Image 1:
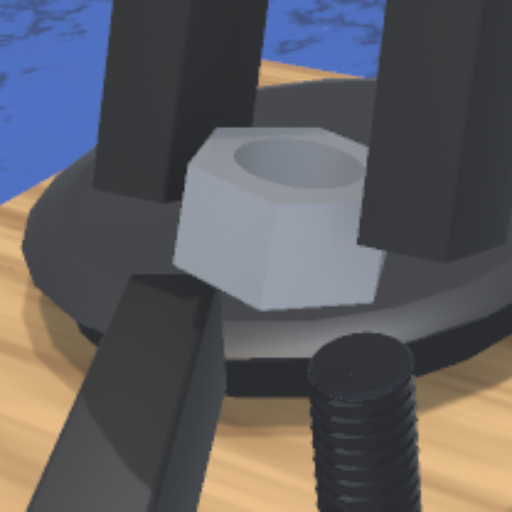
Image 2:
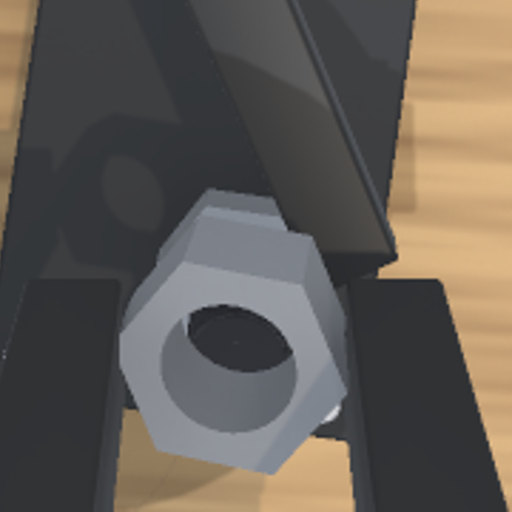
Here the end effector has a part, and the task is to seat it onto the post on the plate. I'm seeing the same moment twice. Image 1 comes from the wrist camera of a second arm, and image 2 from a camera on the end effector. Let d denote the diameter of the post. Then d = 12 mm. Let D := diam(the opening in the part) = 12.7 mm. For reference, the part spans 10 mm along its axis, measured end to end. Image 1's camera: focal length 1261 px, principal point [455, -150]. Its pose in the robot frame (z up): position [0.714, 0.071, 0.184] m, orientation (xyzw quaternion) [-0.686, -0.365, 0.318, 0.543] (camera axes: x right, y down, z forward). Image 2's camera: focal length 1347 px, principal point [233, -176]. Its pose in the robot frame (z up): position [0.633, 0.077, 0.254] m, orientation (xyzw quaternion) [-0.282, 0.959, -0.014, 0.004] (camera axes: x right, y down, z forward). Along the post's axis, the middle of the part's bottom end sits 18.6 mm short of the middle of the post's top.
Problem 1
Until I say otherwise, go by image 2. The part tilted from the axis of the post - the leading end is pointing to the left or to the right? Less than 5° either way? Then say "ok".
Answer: right
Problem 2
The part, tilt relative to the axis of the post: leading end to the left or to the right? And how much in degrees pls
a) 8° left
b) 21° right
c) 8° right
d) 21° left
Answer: c
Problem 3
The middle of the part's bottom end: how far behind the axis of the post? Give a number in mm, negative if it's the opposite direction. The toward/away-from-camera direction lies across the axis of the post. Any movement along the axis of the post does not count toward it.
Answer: -12.2
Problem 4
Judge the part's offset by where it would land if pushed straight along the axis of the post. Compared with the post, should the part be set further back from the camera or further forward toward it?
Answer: Further back
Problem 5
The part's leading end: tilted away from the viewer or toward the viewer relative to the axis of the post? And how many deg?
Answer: 11° toward
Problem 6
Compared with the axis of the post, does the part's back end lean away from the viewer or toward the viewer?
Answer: away
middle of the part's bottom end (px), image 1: [283, 261]
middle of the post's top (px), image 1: [360, 361]
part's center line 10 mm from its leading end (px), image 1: [299, 164]
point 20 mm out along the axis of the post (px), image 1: [350, 194]
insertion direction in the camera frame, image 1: [0.04, 0.98, 0.21]
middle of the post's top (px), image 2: [236, 367]
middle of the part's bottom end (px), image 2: [243, 313]
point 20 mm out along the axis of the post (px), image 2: [237, 443]
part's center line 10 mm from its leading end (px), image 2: [228, 368]
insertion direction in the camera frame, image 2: [0.00, 0.03, 1.00]
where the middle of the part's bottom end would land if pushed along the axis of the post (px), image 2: [242, 258]
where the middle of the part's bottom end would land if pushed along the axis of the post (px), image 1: [296, 427]
